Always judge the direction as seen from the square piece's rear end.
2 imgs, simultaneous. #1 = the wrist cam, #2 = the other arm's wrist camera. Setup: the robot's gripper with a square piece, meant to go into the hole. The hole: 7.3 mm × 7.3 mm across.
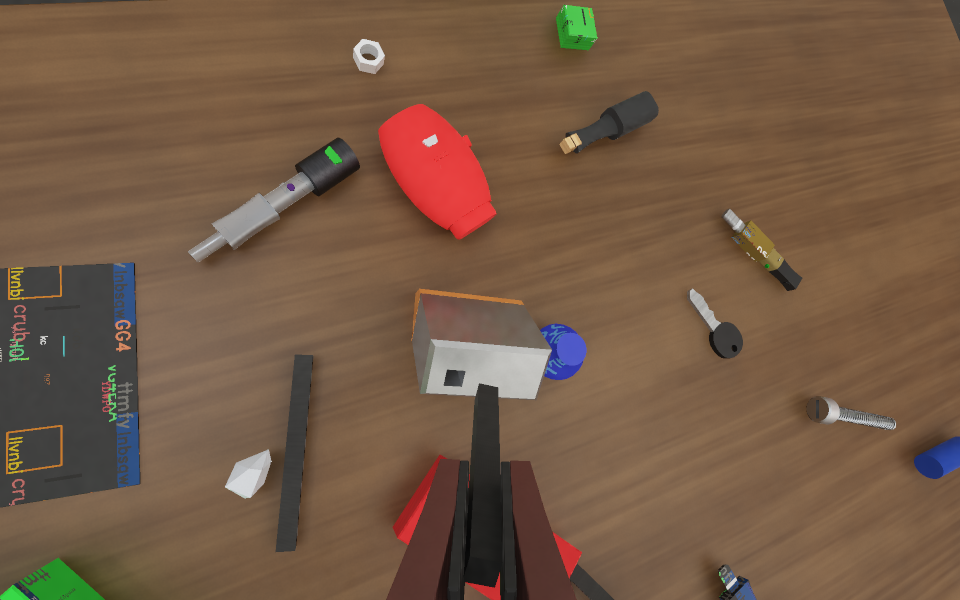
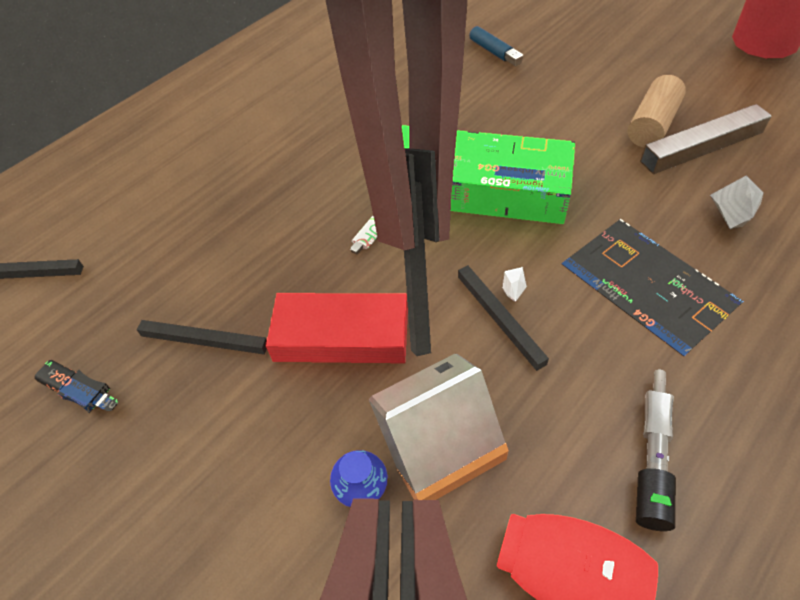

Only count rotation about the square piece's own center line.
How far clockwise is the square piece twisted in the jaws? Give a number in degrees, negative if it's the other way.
12.2
